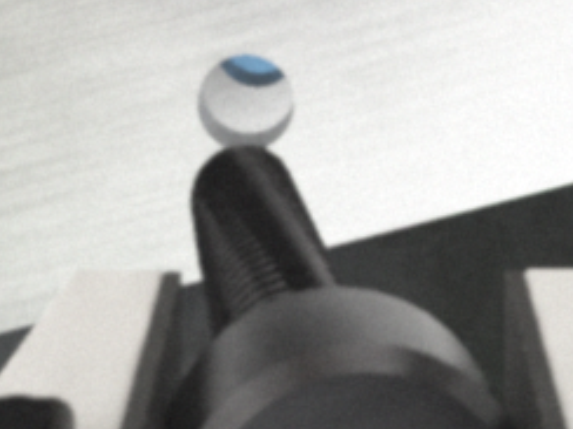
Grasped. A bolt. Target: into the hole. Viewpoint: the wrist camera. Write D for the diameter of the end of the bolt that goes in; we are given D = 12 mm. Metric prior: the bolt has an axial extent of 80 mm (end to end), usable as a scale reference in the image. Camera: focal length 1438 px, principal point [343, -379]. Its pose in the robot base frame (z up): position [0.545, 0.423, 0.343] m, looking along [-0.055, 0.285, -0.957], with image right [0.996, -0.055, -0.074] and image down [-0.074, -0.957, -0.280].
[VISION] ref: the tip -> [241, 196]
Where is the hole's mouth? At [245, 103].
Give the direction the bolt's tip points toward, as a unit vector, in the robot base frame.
[-0.22, 0.16, -0.96]

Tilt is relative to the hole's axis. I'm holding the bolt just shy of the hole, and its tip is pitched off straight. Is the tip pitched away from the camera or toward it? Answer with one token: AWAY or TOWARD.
AWAY

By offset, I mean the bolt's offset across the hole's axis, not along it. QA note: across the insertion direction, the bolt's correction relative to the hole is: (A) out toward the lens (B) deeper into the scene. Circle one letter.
B

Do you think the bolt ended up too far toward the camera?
Yes

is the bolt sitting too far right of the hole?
yes

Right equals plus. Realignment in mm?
-1.6 mm

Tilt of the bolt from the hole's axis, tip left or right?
left
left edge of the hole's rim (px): [197, 94]
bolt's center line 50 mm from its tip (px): [295, 366]
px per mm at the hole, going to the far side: 7.5
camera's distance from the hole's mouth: 20.1 cm
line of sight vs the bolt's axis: 15°
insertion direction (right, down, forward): [0.00, 0.00, 1.00]
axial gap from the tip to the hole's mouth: 32.0 mm
